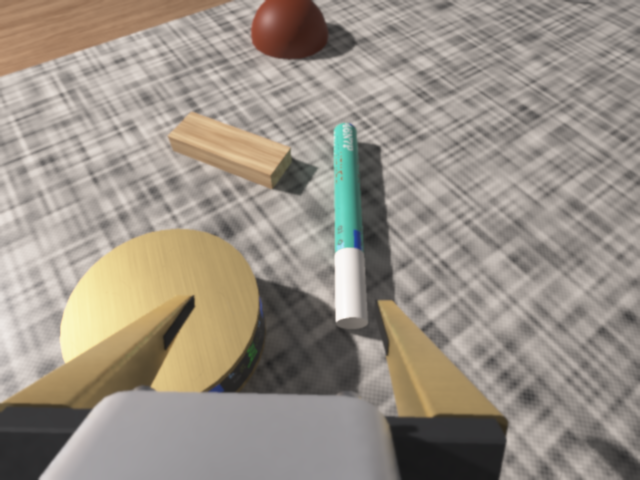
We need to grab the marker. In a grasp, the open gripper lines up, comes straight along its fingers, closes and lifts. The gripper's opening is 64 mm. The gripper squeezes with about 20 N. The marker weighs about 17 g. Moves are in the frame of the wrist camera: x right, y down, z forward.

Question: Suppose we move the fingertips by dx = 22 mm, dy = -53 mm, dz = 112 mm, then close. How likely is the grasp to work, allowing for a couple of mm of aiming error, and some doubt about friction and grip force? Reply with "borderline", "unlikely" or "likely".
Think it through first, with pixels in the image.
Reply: Open fingertips: [284, 190] and [386, 193]
Their height above the table: 5 mm
Way in: clear.
The fingers overlap it by 19 mm from their tips.
Width at the pads: 16 mm
Once gripped, the pads press on it about 5° from head-on.
Weight: about 17 g
Center of mass: [348, 213]
The pads can hold that.
Answer: likely

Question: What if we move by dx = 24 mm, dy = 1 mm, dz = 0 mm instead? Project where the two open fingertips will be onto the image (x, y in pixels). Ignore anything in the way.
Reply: [263, 303] and [442, 308]

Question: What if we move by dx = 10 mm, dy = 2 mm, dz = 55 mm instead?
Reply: [249, 288] and [379, 292]

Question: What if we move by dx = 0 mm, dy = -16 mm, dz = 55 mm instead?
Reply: [228, 250] and [359, 254]

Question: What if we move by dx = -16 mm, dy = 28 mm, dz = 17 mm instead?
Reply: [167, 365] and [328, 369]
